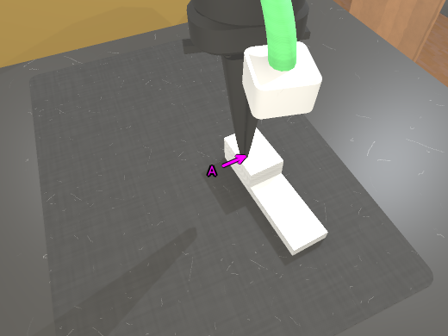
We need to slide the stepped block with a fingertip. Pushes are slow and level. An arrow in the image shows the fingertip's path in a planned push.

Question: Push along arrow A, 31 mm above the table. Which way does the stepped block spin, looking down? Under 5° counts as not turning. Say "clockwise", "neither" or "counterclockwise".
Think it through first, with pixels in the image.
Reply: The push goes from (223, 165) to (244, 156).
In the image, it goes mostly right.
The center of mass is at (262, 175). Projected to the push's height, it's at (263, 166).
The push's line passes above the center of mass.
Pushing right, above the center of mass, turns it clockwise.
Answer: clockwise
